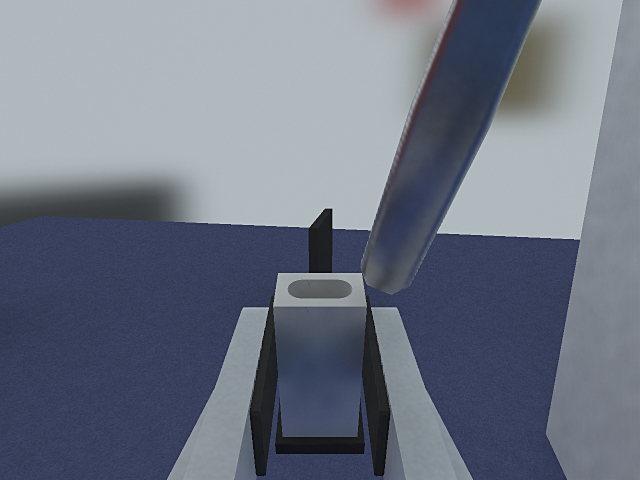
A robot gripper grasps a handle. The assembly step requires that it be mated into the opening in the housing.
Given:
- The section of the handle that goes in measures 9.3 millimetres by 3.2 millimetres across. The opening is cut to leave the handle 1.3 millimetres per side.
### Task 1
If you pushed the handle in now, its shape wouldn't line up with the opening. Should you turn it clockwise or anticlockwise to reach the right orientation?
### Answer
Turn it anticlockwise.
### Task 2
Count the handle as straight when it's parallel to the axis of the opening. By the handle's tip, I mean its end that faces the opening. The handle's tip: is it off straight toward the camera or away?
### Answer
Away, by 19.2°.
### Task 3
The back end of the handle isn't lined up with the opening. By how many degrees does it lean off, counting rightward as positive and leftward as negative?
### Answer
+8.2°
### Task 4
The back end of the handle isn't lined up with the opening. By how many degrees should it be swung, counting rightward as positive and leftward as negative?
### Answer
-8.2°
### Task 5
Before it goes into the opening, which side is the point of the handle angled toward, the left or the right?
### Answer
It's angled toward the left.
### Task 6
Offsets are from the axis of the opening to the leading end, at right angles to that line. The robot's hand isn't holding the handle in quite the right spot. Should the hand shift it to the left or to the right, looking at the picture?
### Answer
It should shift it to the left.
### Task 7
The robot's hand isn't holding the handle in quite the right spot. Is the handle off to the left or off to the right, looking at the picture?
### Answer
It's off to the right.
